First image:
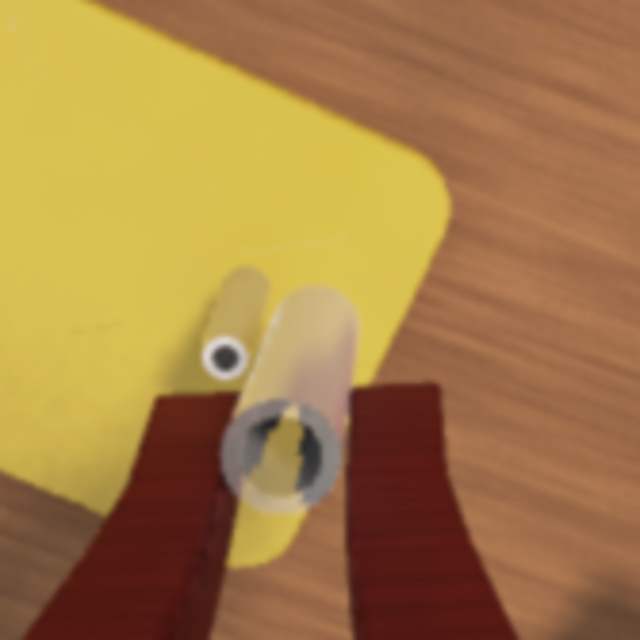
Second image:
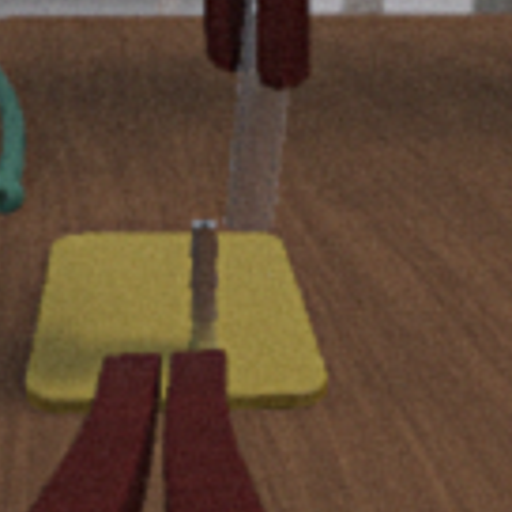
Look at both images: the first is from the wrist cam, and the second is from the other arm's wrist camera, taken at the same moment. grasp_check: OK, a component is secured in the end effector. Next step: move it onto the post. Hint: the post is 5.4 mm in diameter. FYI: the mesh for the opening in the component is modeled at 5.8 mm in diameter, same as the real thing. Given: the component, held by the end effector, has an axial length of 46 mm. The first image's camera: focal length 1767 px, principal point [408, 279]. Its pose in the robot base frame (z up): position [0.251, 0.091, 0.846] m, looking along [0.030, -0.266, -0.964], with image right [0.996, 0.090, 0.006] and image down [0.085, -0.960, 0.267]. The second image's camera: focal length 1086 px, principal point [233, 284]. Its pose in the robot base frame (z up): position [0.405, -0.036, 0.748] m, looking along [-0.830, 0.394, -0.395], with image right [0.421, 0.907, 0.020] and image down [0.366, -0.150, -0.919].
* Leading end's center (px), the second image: [248, 226]
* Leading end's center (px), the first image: [316, 327]
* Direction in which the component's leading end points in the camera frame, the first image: [0.00, -0.17, 0.98]
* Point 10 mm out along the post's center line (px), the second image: [204, 169]

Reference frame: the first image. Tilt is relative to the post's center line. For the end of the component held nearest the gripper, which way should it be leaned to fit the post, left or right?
right

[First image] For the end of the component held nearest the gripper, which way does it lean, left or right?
left
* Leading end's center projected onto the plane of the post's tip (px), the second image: [248, 236]

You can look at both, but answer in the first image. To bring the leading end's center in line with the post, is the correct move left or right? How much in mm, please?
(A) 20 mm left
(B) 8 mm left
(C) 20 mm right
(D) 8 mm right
B

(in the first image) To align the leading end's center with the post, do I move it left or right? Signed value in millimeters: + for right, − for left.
-8
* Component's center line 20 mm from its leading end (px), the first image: [303, 374]

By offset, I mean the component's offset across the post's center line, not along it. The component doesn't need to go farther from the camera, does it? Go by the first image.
Yes, it does.

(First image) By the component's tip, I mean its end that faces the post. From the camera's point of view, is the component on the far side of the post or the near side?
The near side

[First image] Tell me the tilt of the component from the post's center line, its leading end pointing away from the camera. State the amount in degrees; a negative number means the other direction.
5
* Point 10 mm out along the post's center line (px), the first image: [215, 392]
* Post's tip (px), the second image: [204, 224]
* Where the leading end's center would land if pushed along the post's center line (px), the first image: [317, 321]
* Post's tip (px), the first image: [225, 358]
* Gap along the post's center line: 2 mm
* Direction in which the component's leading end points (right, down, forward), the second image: [-0.10, 0.94, 0.34]
